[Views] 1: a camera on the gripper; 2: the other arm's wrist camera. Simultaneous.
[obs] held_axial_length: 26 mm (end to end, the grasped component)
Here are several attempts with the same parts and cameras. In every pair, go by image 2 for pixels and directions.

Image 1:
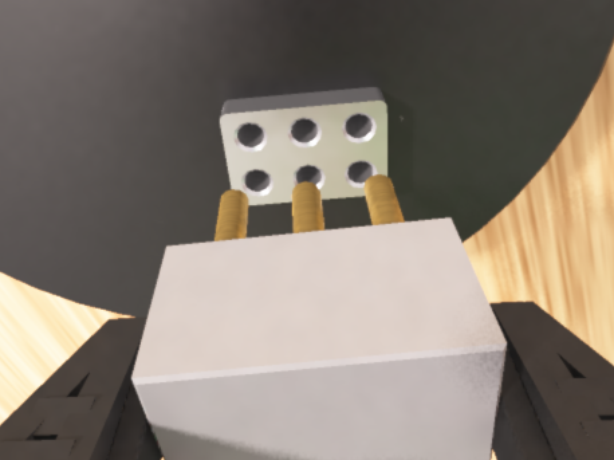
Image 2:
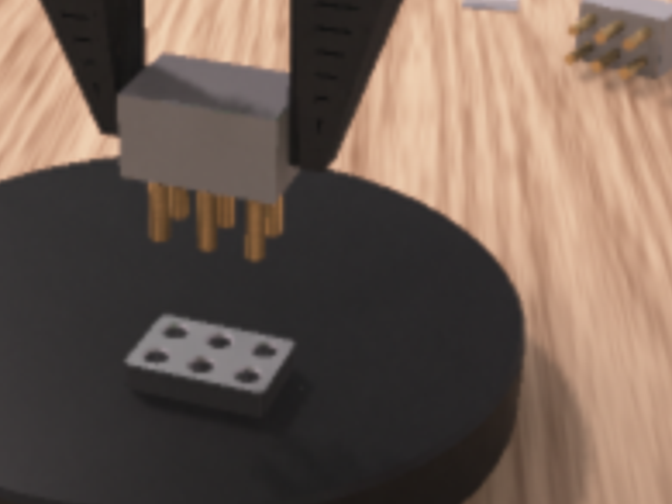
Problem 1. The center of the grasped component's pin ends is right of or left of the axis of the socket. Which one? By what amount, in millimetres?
Right, 1.1 mm
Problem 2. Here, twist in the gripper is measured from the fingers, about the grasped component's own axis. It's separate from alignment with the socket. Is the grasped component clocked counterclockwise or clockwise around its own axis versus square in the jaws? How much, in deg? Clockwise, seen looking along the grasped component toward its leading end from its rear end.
Counterclockwise, 3°
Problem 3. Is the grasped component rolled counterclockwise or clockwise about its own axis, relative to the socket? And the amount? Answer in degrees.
Counterclockwise, 1°
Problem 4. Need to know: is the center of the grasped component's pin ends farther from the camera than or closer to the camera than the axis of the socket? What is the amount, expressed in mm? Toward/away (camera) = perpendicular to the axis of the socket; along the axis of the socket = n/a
Farther, 3.0 mm
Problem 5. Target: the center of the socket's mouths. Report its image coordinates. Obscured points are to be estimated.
(210, 352)

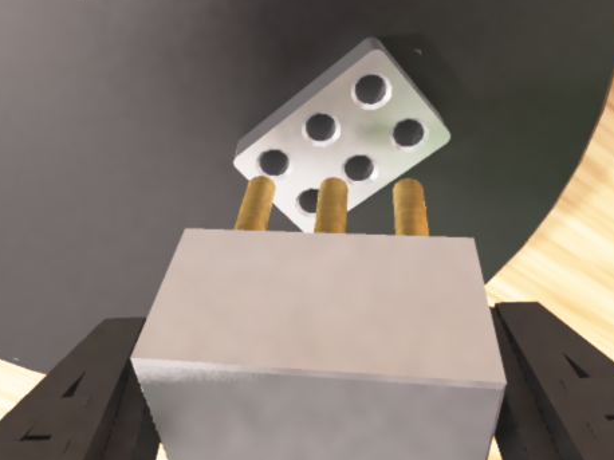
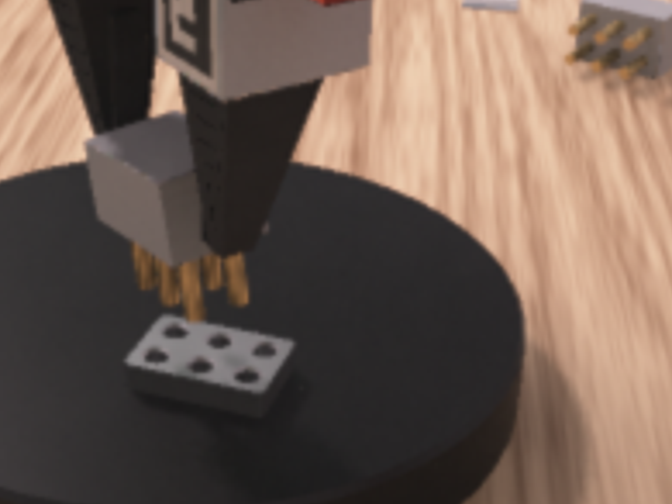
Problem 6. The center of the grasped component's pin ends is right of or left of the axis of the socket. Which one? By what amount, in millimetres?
Left, 2.8 mm
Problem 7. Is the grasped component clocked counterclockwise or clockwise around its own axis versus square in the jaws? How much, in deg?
0°
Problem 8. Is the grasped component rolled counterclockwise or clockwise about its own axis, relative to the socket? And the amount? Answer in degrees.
Clockwise, 38°
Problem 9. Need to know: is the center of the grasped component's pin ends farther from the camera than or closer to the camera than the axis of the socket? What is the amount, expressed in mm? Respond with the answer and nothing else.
Farther, 0.2 mm
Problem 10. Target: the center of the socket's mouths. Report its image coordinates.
(210, 352)

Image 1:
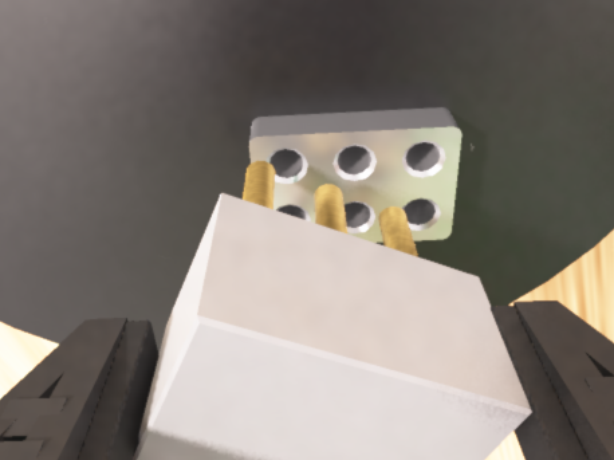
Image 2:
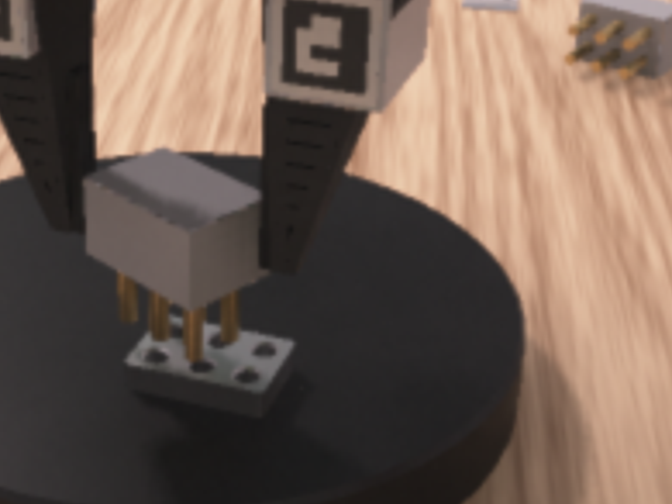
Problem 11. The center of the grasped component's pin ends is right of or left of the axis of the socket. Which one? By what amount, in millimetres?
Left, 5.1 mm
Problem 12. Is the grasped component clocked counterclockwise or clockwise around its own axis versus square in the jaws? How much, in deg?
Clockwise, 26°
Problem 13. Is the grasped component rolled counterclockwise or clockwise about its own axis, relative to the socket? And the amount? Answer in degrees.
Clockwise, 26°
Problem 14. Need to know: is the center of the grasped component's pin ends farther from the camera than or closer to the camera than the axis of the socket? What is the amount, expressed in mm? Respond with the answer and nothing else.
Farther, 0.9 mm
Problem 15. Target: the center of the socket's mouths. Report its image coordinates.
(210, 352)

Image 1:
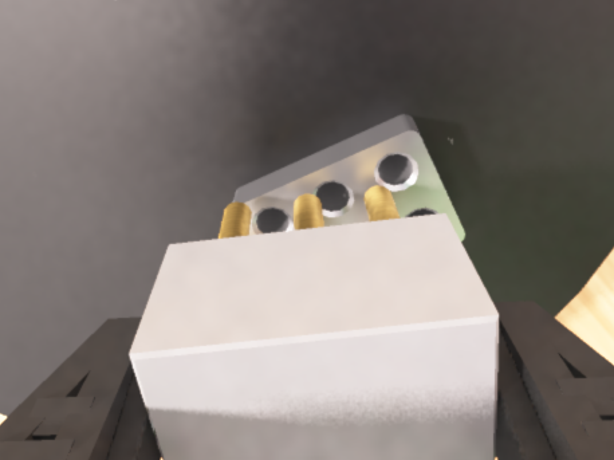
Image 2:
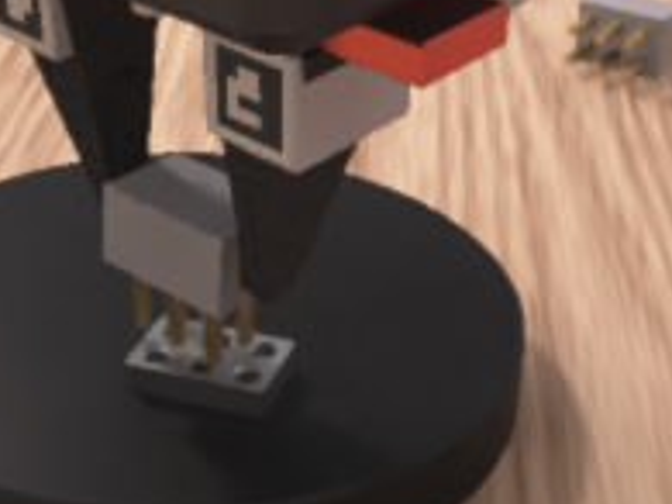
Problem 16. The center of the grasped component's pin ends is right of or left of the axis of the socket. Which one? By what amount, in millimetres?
Left, 2.9 mm
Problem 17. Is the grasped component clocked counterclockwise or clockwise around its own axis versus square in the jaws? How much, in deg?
Counterclockwise, 4°
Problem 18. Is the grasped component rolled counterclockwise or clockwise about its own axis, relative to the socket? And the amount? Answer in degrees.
Clockwise, 20°
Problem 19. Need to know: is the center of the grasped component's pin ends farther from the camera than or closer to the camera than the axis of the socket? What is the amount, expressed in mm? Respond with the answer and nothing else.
Farther, 3.1 mm
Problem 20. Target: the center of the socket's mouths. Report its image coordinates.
(210, 352)
